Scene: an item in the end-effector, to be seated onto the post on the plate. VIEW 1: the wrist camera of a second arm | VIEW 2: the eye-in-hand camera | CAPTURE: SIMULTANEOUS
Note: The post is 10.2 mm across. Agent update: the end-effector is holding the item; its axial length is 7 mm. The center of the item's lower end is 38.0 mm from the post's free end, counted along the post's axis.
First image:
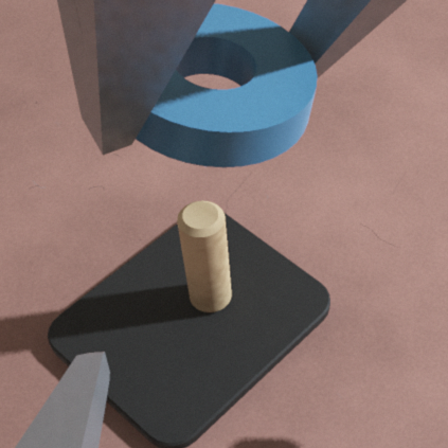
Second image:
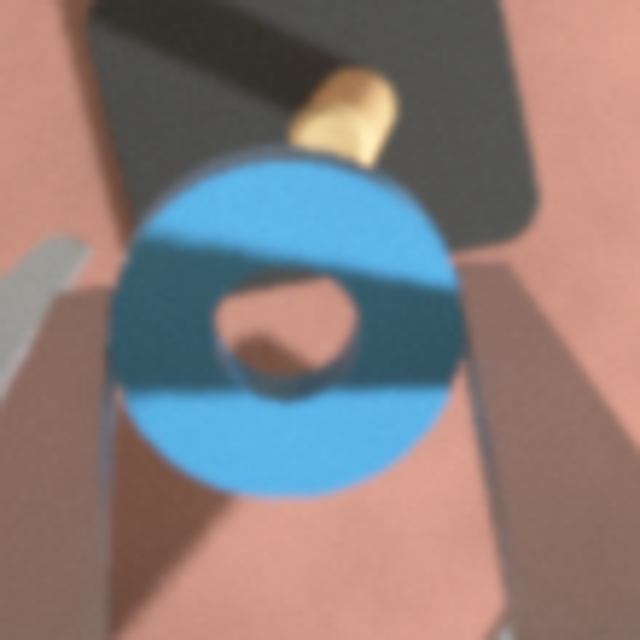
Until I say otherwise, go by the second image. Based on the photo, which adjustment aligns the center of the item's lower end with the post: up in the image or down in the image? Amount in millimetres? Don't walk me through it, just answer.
9 mm up
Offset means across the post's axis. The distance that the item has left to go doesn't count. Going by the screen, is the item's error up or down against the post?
The error is down on the screen.
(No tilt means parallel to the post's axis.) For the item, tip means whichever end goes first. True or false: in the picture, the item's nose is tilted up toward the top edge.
True
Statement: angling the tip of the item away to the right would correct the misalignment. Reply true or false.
true
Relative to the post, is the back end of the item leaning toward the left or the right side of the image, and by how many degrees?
Toward the right side, 10 degrees
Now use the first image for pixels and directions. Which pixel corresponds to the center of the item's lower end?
[210, 99]
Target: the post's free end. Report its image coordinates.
[200, 214]
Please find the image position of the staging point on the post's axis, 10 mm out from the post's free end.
[196, 182]
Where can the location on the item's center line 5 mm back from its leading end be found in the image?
[213, 74]
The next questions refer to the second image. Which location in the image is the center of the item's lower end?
[285, 310]
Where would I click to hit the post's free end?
[330, 145]
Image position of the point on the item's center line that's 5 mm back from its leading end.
[286, 327]
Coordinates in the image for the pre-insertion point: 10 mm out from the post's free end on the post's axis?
[320, 162]
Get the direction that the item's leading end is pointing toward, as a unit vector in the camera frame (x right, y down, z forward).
[-0.02, -0.27, 0.96]
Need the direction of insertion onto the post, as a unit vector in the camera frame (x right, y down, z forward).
[0.14, -0.23, 0.96]
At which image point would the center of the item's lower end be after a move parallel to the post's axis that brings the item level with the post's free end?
[330, 222]
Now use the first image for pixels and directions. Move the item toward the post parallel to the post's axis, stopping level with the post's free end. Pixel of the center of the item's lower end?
[223, 243]
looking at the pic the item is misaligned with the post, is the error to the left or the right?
to the right
